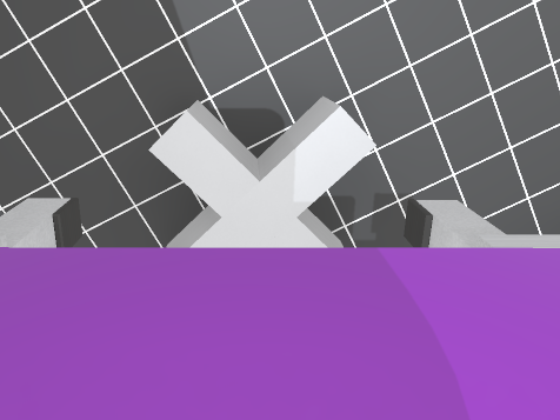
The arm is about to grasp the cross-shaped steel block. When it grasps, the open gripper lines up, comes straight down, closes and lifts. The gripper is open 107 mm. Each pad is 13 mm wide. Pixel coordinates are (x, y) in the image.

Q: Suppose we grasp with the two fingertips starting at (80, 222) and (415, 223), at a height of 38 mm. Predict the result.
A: The fingers miss it, and close on air.
